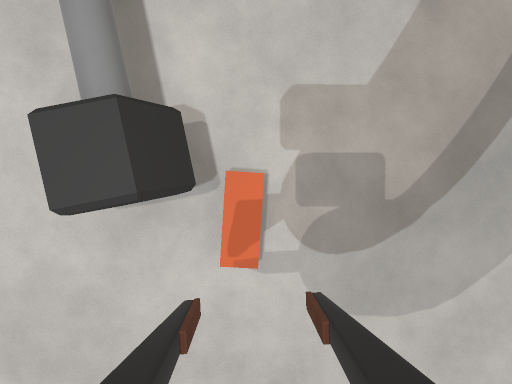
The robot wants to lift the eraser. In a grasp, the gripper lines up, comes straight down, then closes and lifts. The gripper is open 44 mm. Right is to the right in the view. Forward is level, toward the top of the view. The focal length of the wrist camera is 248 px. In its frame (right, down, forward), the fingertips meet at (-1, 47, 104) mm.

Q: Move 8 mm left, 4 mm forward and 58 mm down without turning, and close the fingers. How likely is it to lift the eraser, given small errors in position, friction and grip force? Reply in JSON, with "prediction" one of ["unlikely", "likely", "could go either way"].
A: {"prediction": "likely"}

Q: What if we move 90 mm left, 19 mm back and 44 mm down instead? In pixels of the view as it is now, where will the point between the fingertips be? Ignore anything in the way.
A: (98, 301)

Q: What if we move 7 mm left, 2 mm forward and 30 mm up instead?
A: (231, 347)
